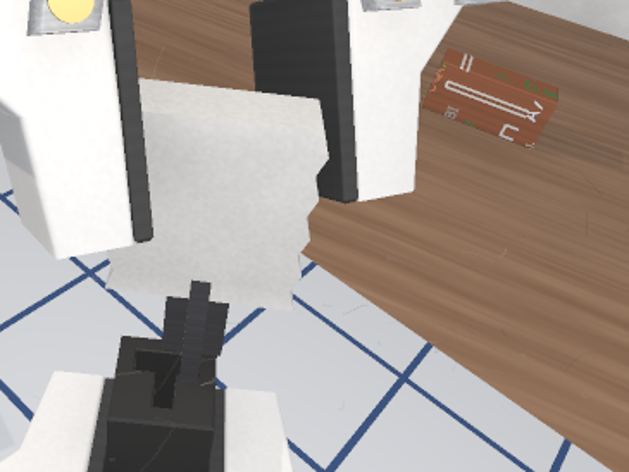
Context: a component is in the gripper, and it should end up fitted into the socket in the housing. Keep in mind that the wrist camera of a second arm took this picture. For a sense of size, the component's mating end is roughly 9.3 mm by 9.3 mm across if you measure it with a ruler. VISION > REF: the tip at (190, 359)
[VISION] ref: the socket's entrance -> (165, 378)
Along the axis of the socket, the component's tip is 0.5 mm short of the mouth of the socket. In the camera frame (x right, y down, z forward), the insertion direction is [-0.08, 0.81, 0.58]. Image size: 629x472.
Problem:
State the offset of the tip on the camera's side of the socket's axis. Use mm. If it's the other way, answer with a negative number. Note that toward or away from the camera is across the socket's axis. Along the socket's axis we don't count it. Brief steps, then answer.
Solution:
Tip at (190, 359), socket at (165, 378)
Gap along the axis ≈ 0.5 mm
Pushed straight in, it lands at (190, 361)
Its miss has a component of 20.5 px farther from the camera
Scale that way ≈ 5.48 px/mm
Offset = 20.5 / 5.48 = 3.7 mm
Final answer: -3.7
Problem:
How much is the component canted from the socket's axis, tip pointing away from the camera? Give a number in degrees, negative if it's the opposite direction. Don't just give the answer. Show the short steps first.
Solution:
Tip at (190, 359)
30 mm back along its center line: (211, 200)
If it were straight, that would be at (209, 210)
The difference has a component of 10.7 px farther from the camera
At about 4.93 px/mm, that's 10.7 / 4.93 = 2.2 mm
Its rear end leans asin(2.2 / 30) = 4° that way, so its tip points closer to the camera
Final answer: -4
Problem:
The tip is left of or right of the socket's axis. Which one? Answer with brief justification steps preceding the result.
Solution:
Tip at (190, 359), socket at (165, 378)
Gap along the axis ≈ 0.5 mm
Pushed straight in, it lands at (190, 361)
Its miss has a component of 22.5 px right
Scale that way ≈ 6.59 px/mm
Offset = 22.5 / 6.59 = 3.4 mm
Final answer: right
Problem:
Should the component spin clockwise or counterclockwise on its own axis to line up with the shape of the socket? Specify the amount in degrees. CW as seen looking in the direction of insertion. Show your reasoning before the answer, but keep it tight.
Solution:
Across its tip, its midline runs from (161, 355) to (219, 362)
Matched to the socket, that would run from (161, 356) to (219, 362)
So it's rolled about 2° clockwise
Final answer: counterclockwise, 2°
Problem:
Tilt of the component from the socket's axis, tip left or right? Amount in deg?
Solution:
0°
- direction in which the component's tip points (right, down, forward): [-0.09, 0.85, 0.52]
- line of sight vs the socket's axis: 37°
